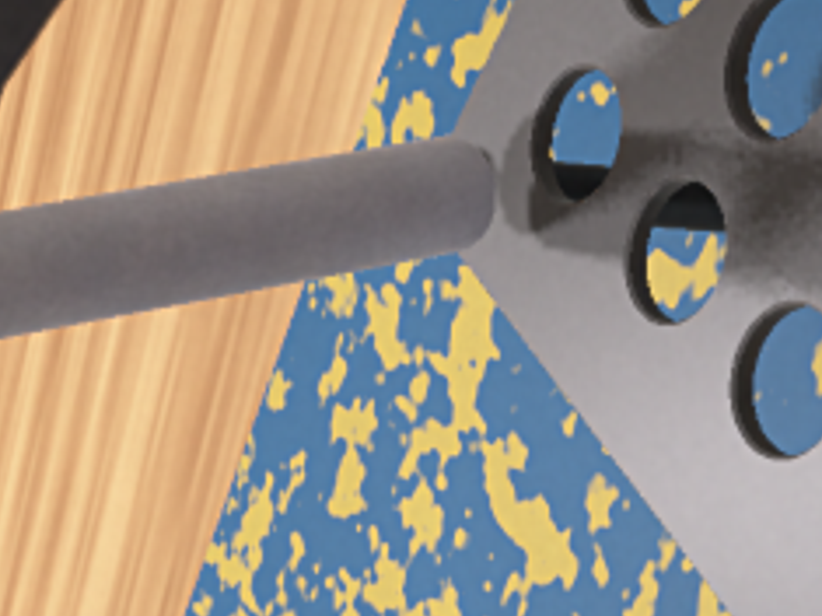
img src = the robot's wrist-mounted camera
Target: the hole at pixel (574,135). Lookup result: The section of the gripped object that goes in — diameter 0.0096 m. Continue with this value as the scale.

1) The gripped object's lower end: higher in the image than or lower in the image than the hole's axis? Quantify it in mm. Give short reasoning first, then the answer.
Tip at (460,192), hole at (574,135)
Gap along the axis ≈ 5.5 mm
Pushed straight in, it lands at (517,196)
Its miss has a component of 65.8 px toward the bottom of the picture
Scale that way ≈ 12.58 px/mm
Offset = 65.8 / 12.58 = 5.2 mm
Answer: Lower, 5.2 mm
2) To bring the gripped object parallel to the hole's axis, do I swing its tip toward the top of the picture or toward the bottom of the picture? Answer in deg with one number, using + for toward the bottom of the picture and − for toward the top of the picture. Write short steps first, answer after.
Tip at (460,192)
30 mm back along its center line: (147,248)
If it were straight, that would be at (132,166)
The difference has a component of 80.0 px toward the bottom of the picture
At about 13.0 px/mm, that's 80.0 / 13.0 = 6.2 mm
Its tail end leans asin(6.2 / 30) = 12° that way, so its tip points toward the top of the picture
Answer: +12
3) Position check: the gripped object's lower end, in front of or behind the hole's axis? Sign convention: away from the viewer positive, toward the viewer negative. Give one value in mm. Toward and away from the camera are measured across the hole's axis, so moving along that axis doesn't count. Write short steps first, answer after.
Tip at (460,192), hole at (574,135)
Gap along the axis ≈ 5.5 mm
Pushed straight in, it lands at (517,196)
Its miss has a component of 47.0 px away from the viewer
Scale that way ≈ 7.52 px/mm
Offset = 47.0 / 7.52 = 6.2 mm
Answer: +6.2
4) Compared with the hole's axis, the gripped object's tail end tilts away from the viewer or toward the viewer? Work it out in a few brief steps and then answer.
If it were straight, the gripped object would be seen about 56° from end-on
It's seen about 52° from end-on
Its tail end leans 56 - 52 = 4° toward the viewer, so its tip points away from the viewer
Answer: Toward
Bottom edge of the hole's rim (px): (564,203)
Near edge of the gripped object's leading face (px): (495,194)
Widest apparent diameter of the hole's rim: 138 px
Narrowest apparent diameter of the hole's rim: 83 px
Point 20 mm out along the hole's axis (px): (356,116)
